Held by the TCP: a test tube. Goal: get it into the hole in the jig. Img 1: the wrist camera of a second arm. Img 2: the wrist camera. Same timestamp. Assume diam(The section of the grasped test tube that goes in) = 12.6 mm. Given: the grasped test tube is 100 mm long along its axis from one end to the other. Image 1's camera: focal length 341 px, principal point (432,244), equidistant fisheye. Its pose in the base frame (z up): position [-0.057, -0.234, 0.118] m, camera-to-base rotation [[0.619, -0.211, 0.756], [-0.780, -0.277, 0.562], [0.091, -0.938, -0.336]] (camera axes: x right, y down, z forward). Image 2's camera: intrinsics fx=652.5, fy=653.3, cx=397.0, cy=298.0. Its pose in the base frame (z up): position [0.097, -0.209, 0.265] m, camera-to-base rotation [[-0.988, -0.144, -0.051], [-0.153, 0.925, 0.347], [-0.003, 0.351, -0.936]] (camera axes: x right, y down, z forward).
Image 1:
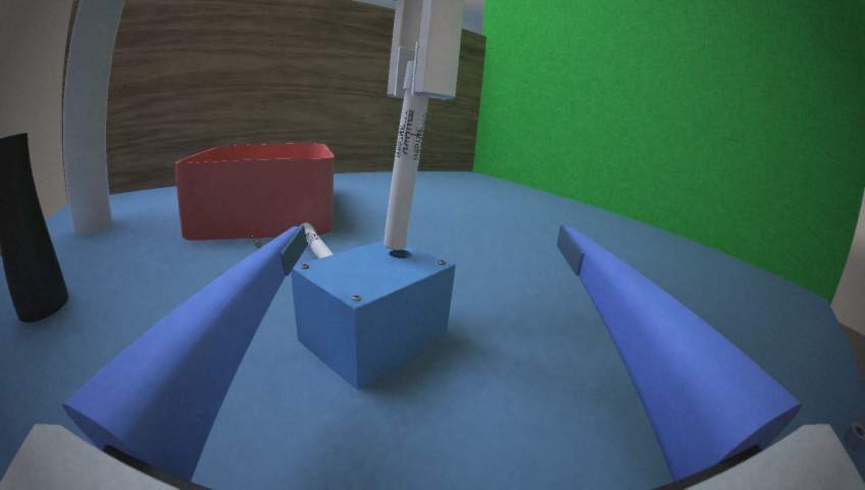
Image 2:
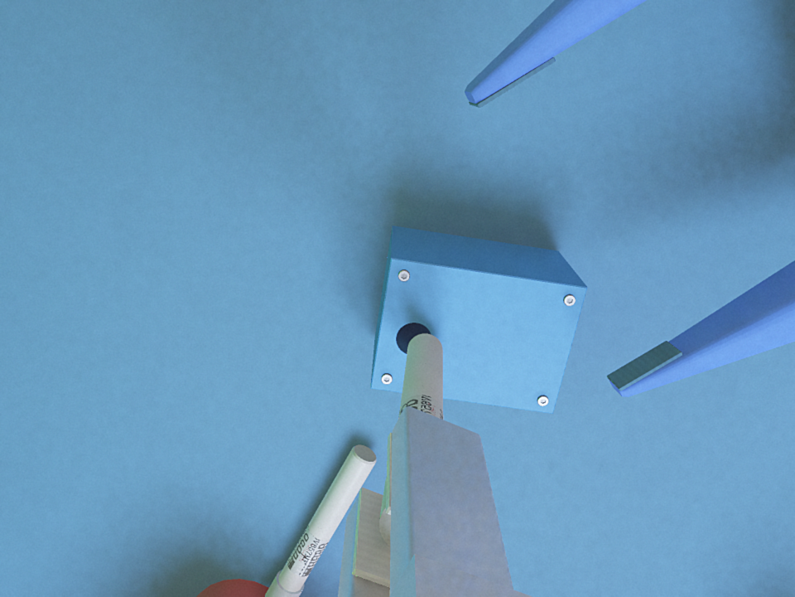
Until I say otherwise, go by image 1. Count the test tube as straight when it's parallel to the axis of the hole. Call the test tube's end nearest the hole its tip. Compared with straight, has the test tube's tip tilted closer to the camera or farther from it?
Closer to the camera.
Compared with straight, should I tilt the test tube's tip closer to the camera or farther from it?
Farther from the camera.
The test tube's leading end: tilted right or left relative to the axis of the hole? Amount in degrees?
left, 4°
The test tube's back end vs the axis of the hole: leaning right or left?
right
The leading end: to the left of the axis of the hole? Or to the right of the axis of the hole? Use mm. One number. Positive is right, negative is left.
-3.6
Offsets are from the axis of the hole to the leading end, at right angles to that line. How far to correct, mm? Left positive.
-3.6 mm
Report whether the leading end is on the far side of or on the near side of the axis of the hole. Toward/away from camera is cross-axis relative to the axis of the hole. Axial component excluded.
near side
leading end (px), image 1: (394,246)
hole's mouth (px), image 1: (400,253)
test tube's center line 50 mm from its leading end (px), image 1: (407,156)
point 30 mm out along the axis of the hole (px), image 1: (404,202)
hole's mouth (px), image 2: (413,339)
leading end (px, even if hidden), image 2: (425,349)
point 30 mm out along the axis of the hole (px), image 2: (415,377)
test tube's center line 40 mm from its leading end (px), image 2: (422,399)
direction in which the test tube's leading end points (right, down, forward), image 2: [0.06, -0.31, 0.95]
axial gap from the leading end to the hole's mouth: 5.0 mm
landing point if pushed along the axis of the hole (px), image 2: (424,343)
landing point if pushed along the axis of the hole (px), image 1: (394,255)
